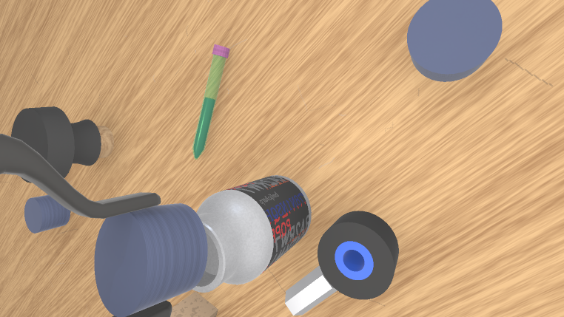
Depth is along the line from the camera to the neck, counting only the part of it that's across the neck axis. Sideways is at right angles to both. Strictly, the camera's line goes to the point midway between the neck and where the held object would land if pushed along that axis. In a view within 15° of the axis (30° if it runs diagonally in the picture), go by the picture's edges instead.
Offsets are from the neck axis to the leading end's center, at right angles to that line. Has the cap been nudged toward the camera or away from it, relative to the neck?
Away from it
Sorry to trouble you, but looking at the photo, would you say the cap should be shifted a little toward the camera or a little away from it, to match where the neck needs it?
toward
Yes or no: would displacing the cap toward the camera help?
Yes
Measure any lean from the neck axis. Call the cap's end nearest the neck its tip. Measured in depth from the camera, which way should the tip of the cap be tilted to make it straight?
Away from the camera
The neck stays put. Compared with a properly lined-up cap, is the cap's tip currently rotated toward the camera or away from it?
The tip is rotated 2.5° toward the camera.
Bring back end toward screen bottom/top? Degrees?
Toward screen bottom, 10.2°
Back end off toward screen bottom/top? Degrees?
Toward screen top, 10.2°
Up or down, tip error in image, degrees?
Down 10.2°
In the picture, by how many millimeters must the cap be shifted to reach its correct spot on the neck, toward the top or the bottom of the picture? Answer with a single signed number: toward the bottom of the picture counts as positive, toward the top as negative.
+6.2 mm
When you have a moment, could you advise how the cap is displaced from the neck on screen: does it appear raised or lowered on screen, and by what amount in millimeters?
Raised, 6.2 mm
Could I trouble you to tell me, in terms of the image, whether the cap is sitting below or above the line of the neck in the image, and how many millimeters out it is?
Above, 6.2 mm
